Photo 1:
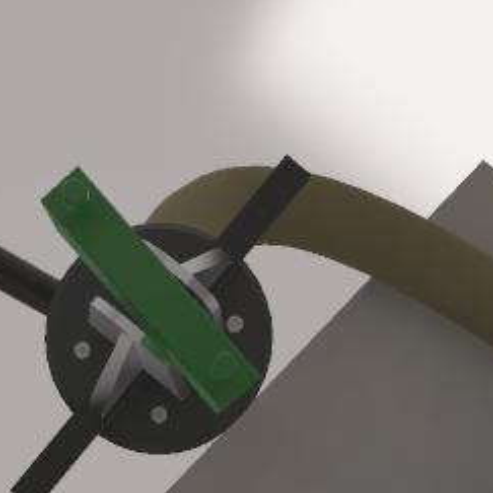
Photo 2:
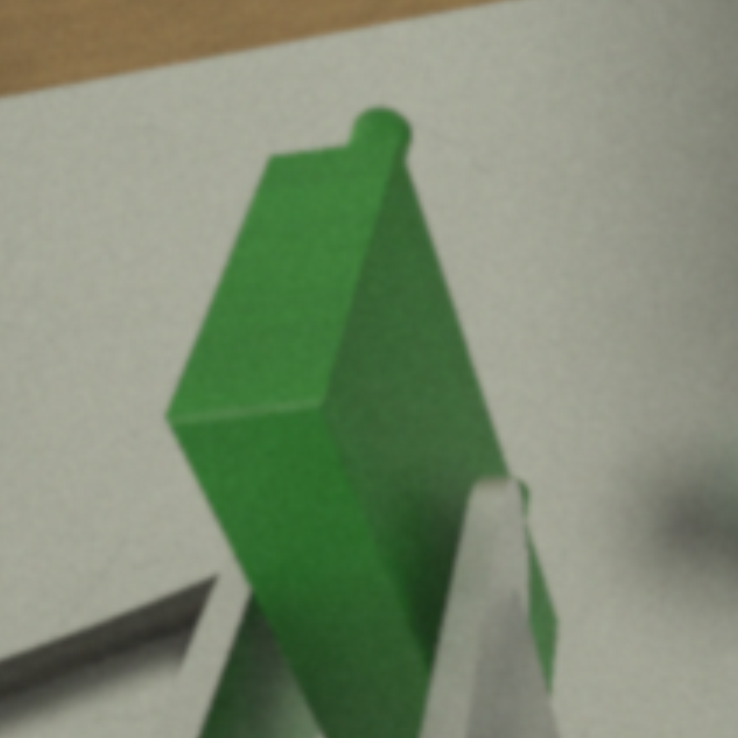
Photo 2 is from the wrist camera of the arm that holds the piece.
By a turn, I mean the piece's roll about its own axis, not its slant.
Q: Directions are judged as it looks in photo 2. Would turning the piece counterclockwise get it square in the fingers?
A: No
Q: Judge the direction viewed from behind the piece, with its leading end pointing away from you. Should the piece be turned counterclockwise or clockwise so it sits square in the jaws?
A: Clockwise
